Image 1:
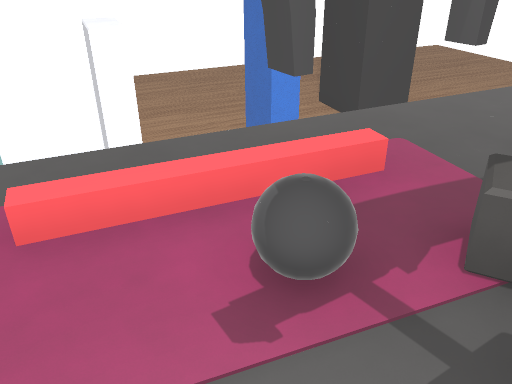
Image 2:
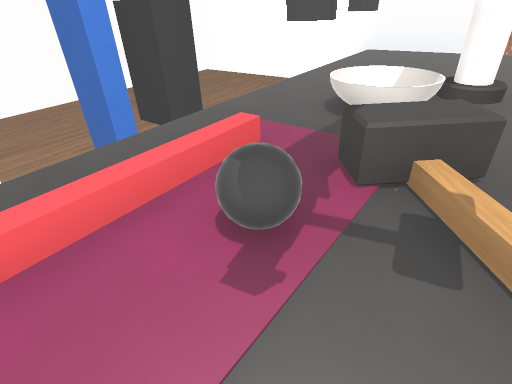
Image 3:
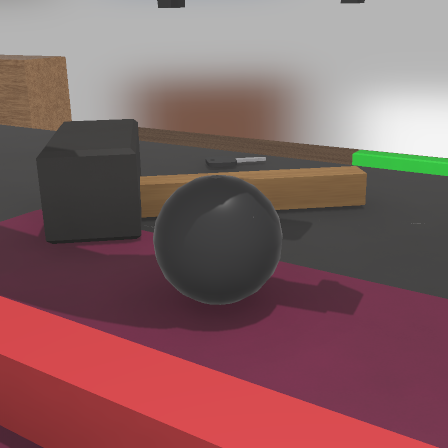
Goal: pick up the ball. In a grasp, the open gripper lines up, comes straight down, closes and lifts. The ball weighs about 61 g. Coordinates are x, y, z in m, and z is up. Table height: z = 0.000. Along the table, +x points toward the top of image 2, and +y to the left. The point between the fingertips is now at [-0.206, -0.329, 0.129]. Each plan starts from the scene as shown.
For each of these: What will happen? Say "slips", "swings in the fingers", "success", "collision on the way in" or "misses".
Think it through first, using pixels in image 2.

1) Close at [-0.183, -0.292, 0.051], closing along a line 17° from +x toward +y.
Open fingertips: [245, 133] and [285, 186]
Their height above the table: 0.051 m
Way in: clear.
The fingers overlap it by 0.007 m from their tips.
They meet a corner or a slope.
That's too steep for friction to hold.
Answer: slips

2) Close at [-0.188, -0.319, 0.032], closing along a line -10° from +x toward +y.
Open fingertips: [300, 220] and [306, 156]
Their height above the table: 0.032 m
Way in: clear.
The fingers overlap it by 0.014 m from their tips.
They meet a corner or a slope.
That's too steep for friction to hold.
Answer: slips

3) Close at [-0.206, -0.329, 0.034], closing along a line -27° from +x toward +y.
Open fingertips: [301, 236] and [341, 167]
Their height above the table: 0.034 m
Way in: clear.
Between the pads: nothing. They close 0.010 m to the side of it.
Answer: misses

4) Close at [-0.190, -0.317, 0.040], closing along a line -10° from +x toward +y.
Open fingertips: [298, 211] and [305, 148]
Their height above the table: 0.040 m
Way in: clear.
The fingers overlap it by 0.008 m from their tips.
They meet a corner or a slope.
That's too steep for friction to hold.
Answer: slips

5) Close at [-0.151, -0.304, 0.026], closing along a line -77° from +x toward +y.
Open fingertips: [225, 174] and [327, 159]
Their height above the table: 0.026 m
Way in: a finger hits the ball at [225, 169].
Answer: collision on the way in
